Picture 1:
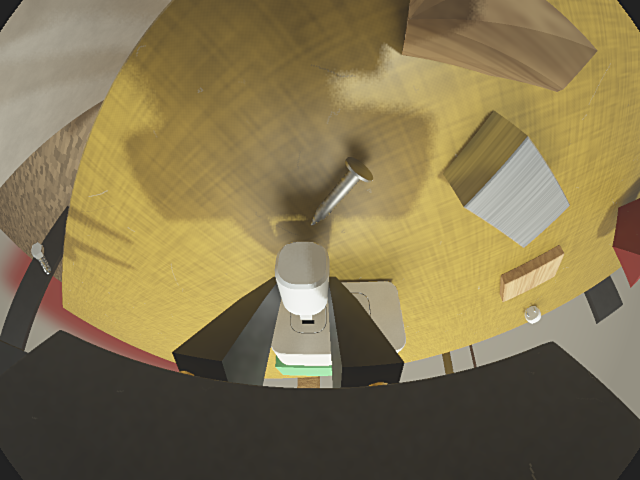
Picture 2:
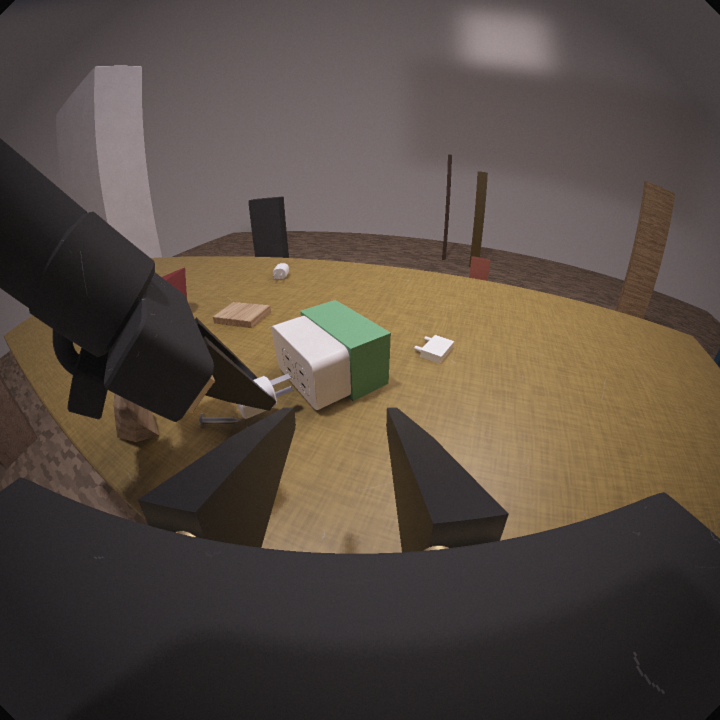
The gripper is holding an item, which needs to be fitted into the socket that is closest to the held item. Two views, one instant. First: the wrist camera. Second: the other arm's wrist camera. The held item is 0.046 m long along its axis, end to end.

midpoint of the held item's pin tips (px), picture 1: (306, 308)
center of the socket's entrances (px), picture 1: (308, 312)
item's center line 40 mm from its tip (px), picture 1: (302, 270)
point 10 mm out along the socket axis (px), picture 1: (307, 305)
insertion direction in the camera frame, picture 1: [0.00, 0.65, 0.76]
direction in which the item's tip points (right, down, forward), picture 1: [0.00, 0.65, 0.76]
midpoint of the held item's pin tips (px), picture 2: (291, 382)
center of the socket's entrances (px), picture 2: (302, 379)
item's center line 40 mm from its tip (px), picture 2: (245, 401)
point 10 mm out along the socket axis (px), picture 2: (291, 383)
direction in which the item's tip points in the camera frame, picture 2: [0.81, -0.34, 0.48]
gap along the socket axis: 10.2 mm
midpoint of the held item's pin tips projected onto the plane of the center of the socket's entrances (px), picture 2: (302, 377)
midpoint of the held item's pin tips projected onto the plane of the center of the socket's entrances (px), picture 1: (307, 315)
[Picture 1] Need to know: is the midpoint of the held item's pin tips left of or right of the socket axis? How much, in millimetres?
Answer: left, 0.7 mm
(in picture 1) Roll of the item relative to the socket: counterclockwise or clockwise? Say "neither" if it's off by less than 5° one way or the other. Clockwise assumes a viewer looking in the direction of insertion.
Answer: neither
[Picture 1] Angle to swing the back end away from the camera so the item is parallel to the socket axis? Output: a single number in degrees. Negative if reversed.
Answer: 0
